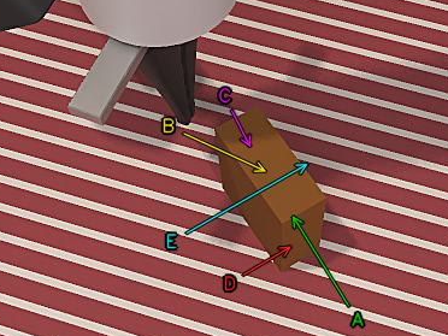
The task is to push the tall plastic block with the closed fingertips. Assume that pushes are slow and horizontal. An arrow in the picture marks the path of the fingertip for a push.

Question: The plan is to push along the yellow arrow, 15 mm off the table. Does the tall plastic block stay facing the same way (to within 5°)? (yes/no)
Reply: no
